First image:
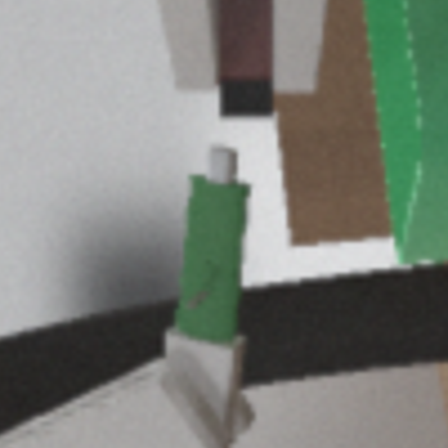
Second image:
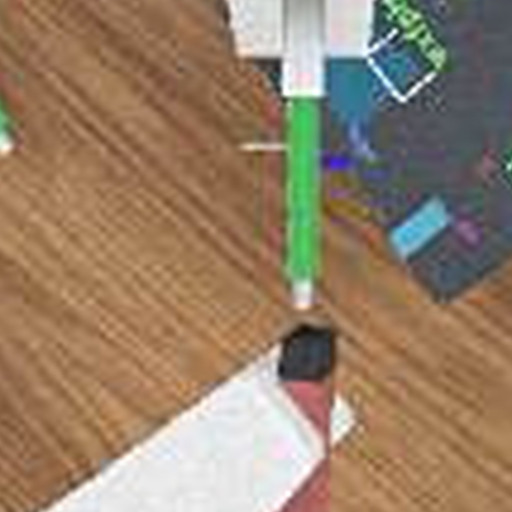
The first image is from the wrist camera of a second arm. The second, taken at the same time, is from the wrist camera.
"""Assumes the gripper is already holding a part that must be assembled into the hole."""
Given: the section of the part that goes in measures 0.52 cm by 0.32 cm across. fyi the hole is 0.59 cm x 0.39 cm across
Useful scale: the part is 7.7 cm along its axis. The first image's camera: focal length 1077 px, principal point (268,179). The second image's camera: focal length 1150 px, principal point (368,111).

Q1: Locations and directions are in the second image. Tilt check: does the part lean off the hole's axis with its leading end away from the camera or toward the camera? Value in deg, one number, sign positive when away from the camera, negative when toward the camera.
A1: 5

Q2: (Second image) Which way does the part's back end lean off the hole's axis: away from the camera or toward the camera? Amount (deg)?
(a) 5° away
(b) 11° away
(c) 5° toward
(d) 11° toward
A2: c
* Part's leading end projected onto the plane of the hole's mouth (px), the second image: (300,338)

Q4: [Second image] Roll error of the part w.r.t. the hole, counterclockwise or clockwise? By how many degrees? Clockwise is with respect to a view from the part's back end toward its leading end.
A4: Unclear from this view: probably between 12° counterclockwise and 47° counterclockwise. A closer look or another angle would help.
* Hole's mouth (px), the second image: (309,332)
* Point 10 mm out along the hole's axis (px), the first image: (247,174)
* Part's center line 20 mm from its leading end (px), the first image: (212,262)
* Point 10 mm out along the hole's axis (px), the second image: (313,269)
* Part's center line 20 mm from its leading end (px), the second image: (303,176)

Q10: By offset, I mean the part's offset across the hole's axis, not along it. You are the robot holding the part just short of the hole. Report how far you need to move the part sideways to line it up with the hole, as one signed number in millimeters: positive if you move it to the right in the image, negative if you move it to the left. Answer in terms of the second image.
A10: +1.4 mm

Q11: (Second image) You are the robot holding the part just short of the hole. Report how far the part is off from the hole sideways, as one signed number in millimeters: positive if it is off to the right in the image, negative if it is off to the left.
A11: -1.4 mm
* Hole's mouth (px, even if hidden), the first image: (246,115)
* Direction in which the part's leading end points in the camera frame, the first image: [0.10, -0.96, -0.27]

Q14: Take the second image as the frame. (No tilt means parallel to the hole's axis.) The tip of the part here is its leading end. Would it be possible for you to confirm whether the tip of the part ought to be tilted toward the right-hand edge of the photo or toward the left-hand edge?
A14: It ought to be tilted toward the left-hand edge.

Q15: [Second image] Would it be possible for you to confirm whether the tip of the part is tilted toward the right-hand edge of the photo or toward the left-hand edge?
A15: It is tilted toward the right-hand edge.
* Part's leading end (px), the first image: (223,148)

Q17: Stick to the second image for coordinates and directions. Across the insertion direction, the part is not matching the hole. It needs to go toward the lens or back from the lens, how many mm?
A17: Back from the lens, 3.6 mm.

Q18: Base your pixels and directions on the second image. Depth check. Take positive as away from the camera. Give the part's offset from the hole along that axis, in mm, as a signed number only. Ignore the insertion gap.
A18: -3.6
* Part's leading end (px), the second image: (302,303)
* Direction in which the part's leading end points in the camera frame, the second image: [-0.01, 0.98, 0.19]
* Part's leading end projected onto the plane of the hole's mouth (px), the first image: (223,115)

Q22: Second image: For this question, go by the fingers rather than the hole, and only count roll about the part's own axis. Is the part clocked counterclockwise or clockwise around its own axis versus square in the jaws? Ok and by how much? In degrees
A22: Unclear from this view: somewhere between 22° clockwise and 14° counterclockwise. A closer look or another angle would help.
